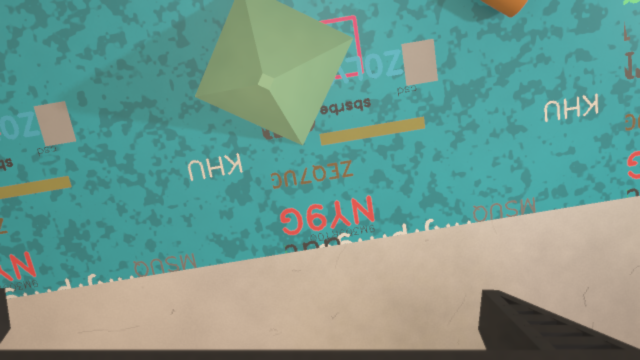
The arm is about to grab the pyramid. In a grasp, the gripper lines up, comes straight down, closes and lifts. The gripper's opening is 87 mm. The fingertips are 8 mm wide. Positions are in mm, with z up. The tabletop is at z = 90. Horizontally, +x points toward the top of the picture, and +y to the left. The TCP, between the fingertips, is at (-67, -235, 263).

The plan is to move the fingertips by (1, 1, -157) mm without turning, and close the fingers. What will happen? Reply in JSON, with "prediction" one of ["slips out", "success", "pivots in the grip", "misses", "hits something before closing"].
{"prediction": "slips out"}

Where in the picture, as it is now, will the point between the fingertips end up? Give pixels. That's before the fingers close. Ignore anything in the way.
(278, 132)
